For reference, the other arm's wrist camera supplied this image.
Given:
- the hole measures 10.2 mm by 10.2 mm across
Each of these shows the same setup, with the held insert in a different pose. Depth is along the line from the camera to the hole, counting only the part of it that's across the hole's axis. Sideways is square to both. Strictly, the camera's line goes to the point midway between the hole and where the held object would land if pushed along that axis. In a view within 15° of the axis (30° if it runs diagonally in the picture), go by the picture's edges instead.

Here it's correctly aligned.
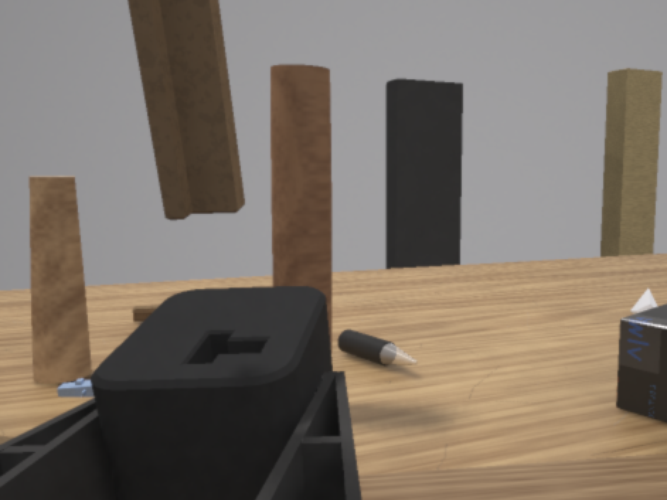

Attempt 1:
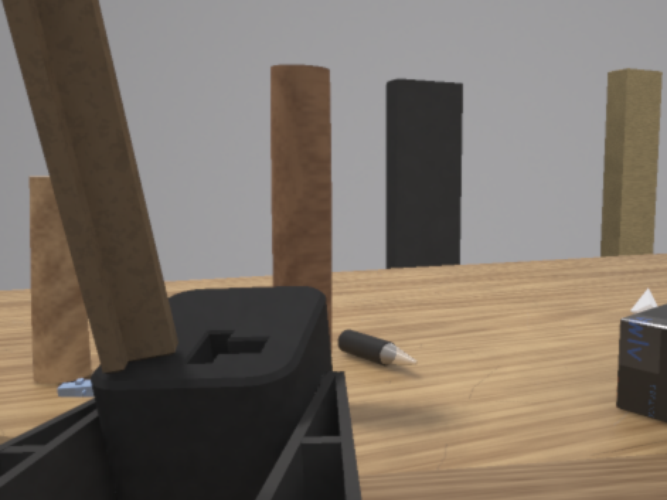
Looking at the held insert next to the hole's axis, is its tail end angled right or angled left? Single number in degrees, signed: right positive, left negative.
-3
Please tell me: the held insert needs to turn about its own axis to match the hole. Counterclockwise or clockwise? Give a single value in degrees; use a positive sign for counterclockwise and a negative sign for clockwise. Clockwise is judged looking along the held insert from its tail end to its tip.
-14
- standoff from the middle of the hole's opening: 0.6 mm

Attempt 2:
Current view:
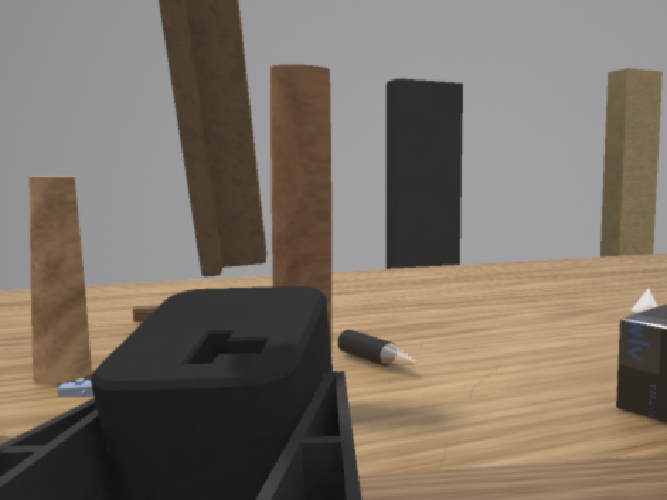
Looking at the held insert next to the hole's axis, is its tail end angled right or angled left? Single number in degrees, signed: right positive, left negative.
0
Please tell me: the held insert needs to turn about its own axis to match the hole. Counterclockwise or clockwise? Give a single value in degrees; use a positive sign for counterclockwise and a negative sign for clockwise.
-13
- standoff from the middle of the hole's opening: 12.2 mm

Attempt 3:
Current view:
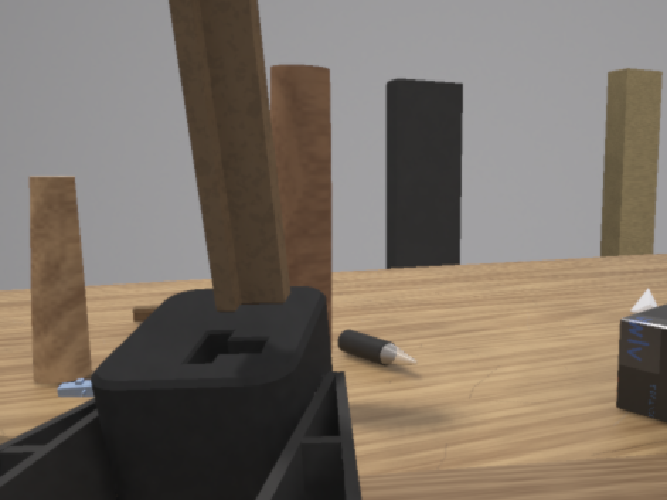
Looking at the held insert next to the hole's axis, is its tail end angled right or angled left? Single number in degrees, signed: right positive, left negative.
0
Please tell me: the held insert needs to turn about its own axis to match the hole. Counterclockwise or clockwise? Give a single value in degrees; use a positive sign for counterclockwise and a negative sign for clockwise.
2
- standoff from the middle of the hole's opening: 7.5 mm

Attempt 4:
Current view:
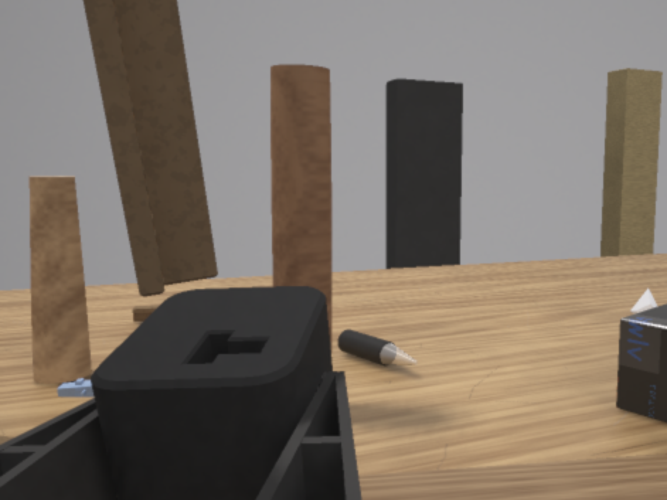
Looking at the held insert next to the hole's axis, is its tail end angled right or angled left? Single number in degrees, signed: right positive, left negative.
0
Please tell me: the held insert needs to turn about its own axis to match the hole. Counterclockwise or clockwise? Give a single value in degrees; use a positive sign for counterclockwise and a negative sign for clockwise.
-23
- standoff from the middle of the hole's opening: 16.3 mm

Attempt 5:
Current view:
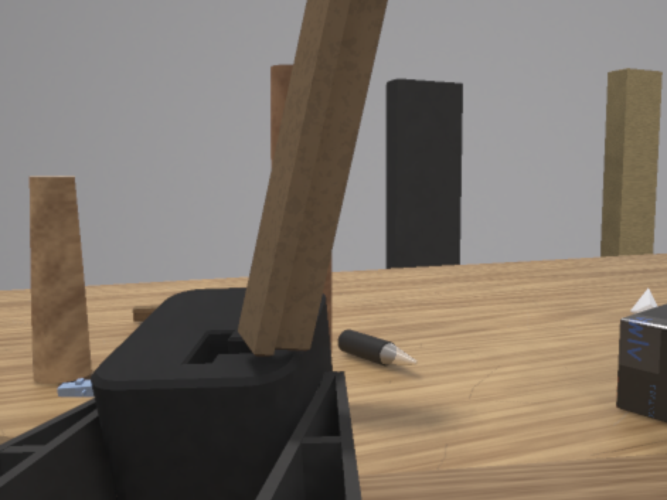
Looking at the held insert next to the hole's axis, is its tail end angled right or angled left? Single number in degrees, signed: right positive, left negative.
18
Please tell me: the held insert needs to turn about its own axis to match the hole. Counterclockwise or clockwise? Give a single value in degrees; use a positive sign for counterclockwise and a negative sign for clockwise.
-30
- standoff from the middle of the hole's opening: 2.1 mm

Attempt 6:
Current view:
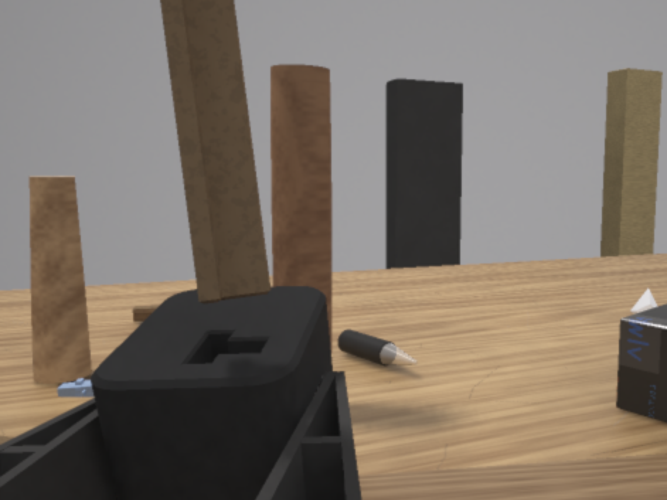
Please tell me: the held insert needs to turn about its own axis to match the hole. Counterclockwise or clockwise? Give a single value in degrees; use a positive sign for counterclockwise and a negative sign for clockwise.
-13
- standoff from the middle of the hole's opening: 9.7 mm

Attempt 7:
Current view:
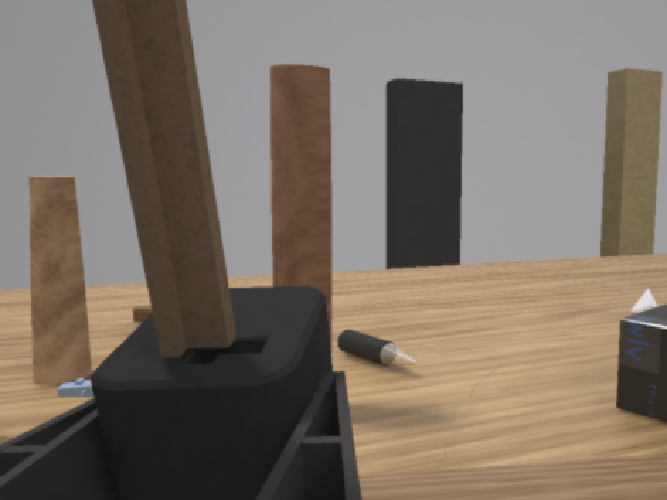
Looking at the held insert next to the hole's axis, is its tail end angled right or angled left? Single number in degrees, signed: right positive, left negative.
0
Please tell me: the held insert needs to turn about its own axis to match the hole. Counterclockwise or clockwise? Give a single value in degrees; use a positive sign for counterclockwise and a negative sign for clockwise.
1
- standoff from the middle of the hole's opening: 0.2 mm
